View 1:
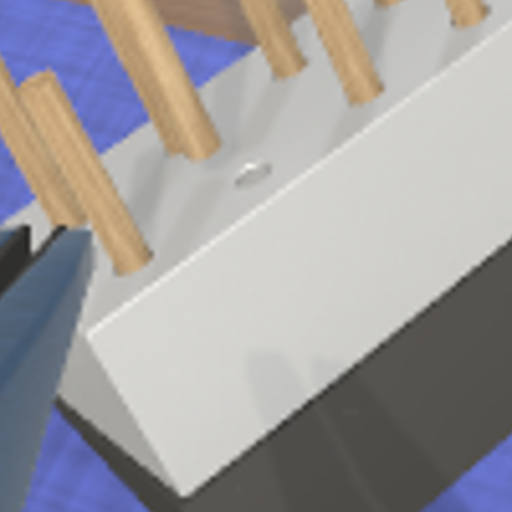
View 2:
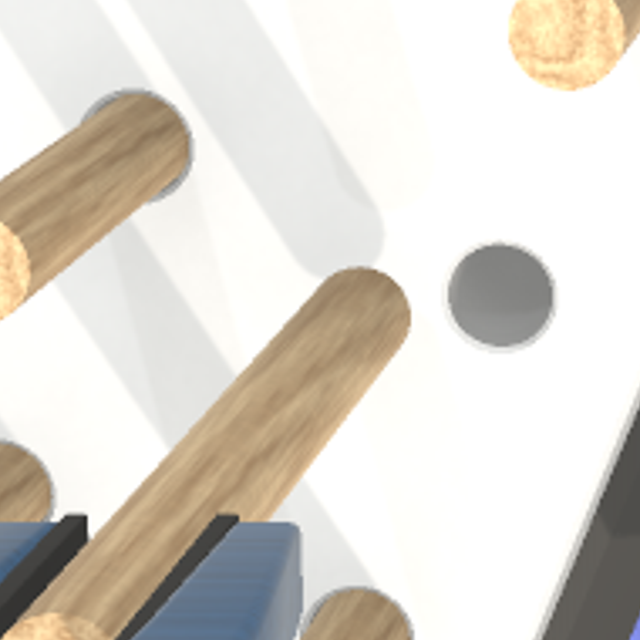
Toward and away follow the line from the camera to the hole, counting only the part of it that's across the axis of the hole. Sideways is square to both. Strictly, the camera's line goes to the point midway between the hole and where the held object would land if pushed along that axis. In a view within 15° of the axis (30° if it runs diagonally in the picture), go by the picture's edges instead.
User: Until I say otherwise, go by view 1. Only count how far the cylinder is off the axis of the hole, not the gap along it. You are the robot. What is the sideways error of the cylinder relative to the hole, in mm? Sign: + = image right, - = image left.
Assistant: -5 mm
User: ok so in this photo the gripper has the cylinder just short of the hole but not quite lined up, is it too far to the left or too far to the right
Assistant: too far to the left
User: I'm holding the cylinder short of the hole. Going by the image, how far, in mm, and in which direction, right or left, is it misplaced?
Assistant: 5 mm, left
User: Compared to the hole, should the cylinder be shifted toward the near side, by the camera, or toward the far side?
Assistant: Toward the near side, 6 mm.
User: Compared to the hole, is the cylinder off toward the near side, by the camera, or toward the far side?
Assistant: Toward the far side, 6 mm.
